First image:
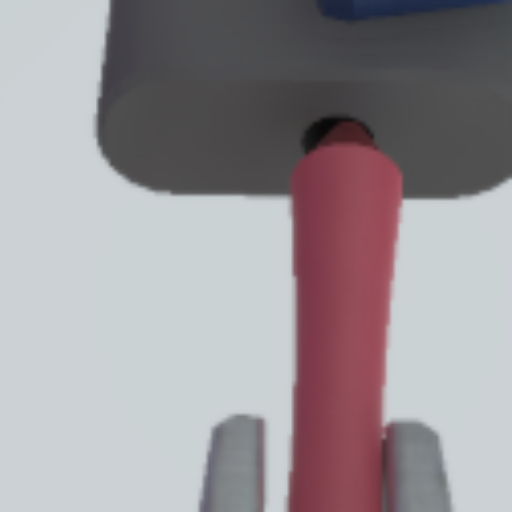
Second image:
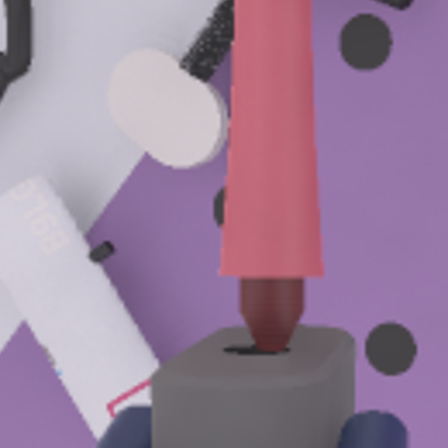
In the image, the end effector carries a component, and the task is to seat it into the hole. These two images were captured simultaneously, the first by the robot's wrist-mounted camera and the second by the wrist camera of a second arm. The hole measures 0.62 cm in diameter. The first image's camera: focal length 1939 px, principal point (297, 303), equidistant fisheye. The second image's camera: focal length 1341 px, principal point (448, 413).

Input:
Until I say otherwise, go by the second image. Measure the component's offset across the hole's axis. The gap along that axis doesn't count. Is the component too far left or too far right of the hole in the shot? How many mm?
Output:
Right, 1 mm
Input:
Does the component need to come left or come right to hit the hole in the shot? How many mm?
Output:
Left, 1 mm
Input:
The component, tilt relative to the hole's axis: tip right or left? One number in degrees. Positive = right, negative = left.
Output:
-1
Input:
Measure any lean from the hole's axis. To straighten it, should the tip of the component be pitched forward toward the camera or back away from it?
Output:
The tip should be pitched back away from the camera.
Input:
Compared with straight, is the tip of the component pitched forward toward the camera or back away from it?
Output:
The tip is pitched forward toward the camera.
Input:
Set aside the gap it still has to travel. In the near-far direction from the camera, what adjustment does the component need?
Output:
Move it farther from the camera.
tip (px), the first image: (348, 131)
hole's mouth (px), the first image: (337, 142)
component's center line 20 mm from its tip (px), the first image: (342, 304)
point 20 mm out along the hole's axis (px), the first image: (340, 315)
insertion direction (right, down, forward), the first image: [0.00, -0.73, 0.68]
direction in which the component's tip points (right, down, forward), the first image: [0.04, -0.73, 0.69]
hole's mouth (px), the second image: (257, 350)
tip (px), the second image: (271, 349)
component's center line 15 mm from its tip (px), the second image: (272, 181)
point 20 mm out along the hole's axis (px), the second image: (255, 125)
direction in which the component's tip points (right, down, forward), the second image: [-0.02, 0.99, 0.15]
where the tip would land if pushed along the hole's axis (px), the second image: (271, 351)
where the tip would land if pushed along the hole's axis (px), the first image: (348, 130)
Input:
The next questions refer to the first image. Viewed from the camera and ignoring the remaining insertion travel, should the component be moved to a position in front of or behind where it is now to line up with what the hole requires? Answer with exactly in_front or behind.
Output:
behind
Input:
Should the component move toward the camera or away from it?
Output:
away
